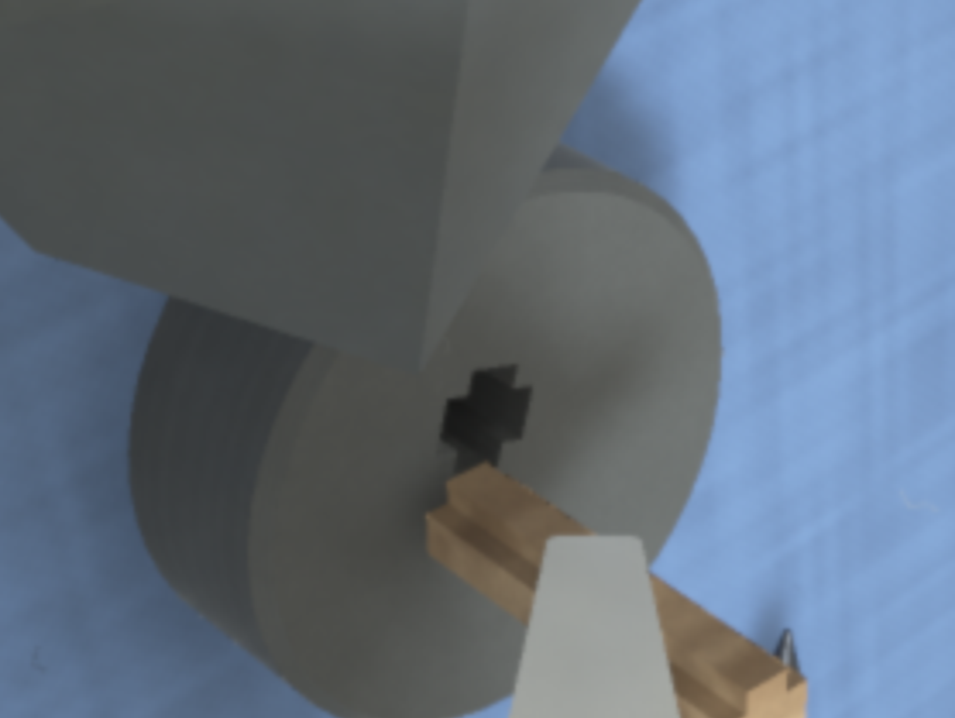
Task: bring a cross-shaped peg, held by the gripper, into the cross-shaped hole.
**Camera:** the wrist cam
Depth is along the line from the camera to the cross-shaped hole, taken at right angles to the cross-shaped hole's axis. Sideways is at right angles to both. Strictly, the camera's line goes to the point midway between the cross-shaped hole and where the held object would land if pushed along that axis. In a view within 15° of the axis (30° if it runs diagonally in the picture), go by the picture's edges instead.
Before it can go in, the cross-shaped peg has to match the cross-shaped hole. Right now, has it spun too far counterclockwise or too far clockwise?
counterclockwise
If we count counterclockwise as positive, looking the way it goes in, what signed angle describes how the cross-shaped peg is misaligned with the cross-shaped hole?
16°
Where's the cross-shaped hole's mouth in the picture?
x=485, y=419
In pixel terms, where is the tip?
x=468, y=513
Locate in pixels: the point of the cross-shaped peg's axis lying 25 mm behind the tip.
x=707, y=683
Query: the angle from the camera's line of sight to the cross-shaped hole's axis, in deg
49°
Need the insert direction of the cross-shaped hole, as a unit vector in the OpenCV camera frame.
[-0.66, -0.44, 0.61]
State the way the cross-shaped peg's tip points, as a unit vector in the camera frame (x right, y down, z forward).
[-0.66, -0.45, 0.60]
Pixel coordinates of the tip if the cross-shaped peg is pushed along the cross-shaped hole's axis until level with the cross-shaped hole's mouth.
x=451, y=502
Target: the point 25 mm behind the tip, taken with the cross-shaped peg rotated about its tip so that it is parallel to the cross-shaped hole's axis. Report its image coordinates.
x=709, y=677
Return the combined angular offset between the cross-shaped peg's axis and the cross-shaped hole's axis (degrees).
1°
